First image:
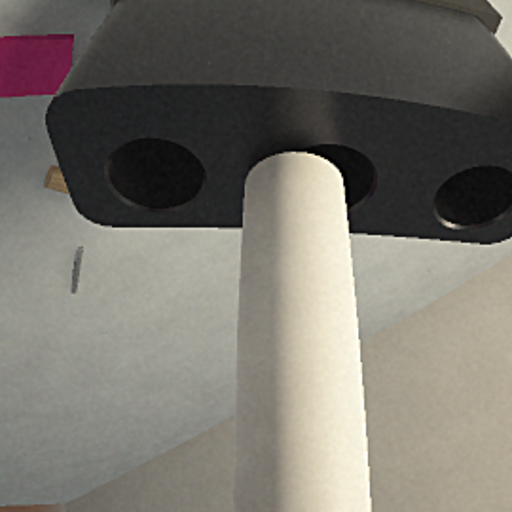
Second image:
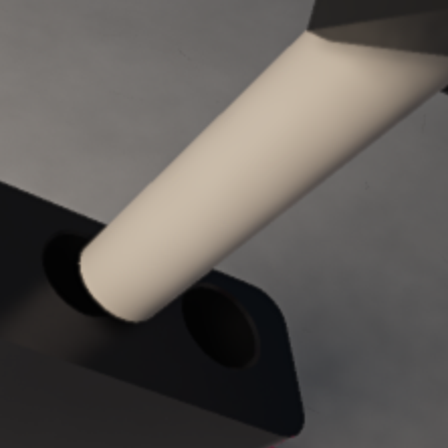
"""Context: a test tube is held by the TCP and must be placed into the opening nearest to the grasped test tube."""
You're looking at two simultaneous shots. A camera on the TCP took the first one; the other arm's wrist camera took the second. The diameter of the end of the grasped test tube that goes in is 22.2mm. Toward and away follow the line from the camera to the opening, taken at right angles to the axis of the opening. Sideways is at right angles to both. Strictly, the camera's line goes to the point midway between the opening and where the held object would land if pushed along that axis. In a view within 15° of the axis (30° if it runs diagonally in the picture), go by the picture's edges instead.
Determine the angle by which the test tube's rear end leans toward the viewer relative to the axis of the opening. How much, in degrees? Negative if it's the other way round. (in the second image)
-2
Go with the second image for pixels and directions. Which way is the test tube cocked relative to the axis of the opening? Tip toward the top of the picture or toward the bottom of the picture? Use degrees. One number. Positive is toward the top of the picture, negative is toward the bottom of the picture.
-1
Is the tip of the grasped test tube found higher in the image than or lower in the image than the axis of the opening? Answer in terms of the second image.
Lower
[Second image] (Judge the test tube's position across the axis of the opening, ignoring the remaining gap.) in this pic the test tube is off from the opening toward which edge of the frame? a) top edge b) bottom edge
b
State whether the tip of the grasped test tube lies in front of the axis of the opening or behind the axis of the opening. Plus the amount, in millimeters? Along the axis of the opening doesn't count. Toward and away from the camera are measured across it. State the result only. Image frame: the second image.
Behind, 3.9 mm
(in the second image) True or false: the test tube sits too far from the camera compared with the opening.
True
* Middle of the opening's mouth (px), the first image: (325, 183)
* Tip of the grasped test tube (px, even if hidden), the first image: (294, 184)
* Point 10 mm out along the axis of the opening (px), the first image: (329, 215)
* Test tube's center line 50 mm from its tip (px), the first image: (299, 401)
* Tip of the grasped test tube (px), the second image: (117, 282)
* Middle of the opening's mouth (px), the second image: (86, 272)
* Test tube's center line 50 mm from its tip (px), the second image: (269, 148)
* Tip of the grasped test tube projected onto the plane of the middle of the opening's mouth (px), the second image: (113, 285)
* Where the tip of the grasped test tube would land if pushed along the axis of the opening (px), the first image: (293, 179)
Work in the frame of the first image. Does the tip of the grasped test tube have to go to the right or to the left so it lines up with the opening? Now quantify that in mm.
Right, 7.2 mm
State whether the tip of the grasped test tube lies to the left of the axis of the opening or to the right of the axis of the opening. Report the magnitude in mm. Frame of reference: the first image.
Left, 7.2 mm
